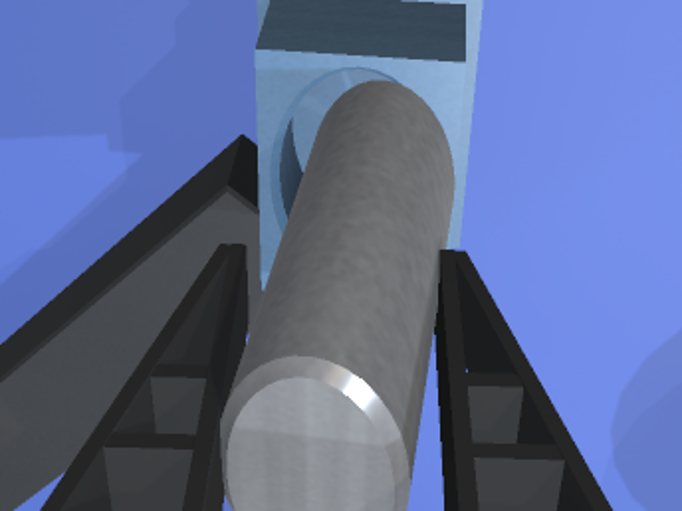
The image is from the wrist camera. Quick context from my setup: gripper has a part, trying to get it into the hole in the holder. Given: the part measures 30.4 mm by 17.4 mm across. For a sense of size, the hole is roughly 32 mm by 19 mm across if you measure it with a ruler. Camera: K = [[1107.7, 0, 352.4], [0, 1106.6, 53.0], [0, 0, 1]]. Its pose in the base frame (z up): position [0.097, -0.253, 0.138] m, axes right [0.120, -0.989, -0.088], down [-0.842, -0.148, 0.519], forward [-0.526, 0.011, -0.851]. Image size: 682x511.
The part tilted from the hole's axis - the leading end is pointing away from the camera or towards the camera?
towards

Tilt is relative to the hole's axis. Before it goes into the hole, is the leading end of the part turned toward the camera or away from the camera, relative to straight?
toward

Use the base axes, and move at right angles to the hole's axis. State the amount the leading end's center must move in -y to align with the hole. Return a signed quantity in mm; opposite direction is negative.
-3

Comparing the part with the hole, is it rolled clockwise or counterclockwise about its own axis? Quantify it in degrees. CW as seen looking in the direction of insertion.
0 deg

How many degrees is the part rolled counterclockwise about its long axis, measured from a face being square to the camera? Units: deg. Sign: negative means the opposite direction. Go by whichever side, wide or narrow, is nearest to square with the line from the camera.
9

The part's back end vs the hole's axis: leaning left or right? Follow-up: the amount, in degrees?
left, 5 deg

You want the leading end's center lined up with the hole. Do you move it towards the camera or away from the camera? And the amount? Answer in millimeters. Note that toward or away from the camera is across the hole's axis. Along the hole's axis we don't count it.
away, 2 mm

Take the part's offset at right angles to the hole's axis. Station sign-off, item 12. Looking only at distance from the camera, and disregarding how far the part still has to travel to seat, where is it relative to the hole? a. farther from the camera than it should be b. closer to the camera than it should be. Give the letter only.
b

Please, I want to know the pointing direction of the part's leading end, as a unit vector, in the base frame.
[0.03, -0.08, -1.00]

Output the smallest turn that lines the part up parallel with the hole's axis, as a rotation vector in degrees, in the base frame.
[5, 2, 0]

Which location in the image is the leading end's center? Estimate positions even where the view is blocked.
[382, 179]

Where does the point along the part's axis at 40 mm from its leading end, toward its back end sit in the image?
[316, 459]

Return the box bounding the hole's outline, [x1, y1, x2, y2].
[278, 75, 434, 282]

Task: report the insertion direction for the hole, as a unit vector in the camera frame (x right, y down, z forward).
[0.09, -0.52, 0.85]

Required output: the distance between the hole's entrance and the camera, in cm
13.5 cm

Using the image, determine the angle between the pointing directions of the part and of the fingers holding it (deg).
9 deg

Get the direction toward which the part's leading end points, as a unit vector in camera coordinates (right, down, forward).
[0.17, -0.53, 0.83]

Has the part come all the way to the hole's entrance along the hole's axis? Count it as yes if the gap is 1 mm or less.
yes

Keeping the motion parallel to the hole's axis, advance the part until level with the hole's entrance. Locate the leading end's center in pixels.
[383, 175]

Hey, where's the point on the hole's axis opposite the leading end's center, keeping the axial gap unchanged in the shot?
[355, 189]
